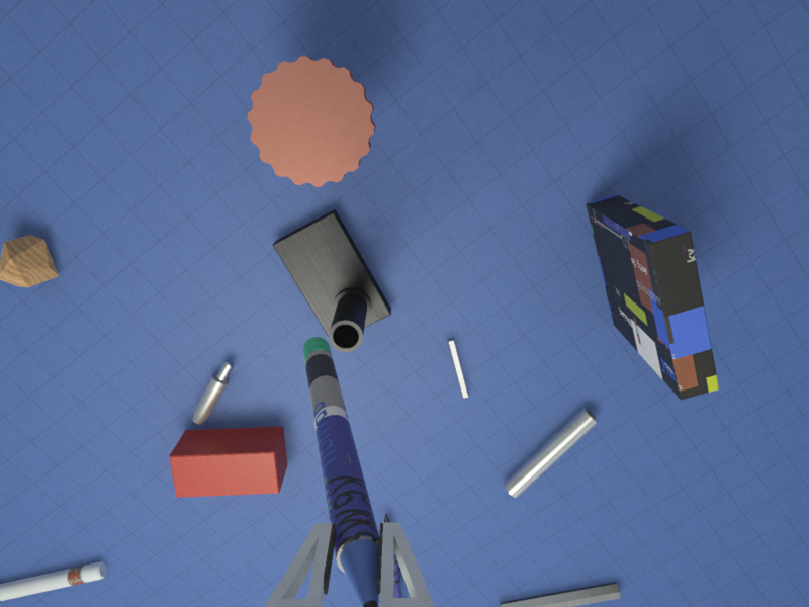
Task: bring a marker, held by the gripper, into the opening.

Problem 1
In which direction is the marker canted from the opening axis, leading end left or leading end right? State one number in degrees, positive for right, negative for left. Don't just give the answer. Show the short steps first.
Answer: Leading end at [316, 348]
50 mm back along its center line: [327, 403]
If it were straight, that would be at [298, 404]
The difference has a component of 28.4 px right
At about 2.93 px/mm, that's 28.4 / 2.93 = 9.7 mm
Its rear end leans asin(9.7 / 50) = 11° that way, so its leading end points left
Final answer: -11

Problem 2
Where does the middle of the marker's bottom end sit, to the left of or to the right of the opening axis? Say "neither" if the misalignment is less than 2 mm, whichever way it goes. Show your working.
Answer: Leading end at [316, 348], opening at [345, 336]
Gap along the axis ≈ 16.8 mm
Pushed straight in, it lands at [320, 333]
Its miss has a component of 24.7 px left
Scale that way ≈ 2.28 px/mm
Offset = 24.7 / 2.28 = 10.8 mm
Final answer: left

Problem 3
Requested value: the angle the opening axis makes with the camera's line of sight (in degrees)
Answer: 22 degrees

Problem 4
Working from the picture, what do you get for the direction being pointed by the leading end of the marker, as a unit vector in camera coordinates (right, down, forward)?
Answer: [-0.22, -0.31, 0.93]

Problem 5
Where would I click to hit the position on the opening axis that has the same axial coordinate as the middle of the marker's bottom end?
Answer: [342, 351]
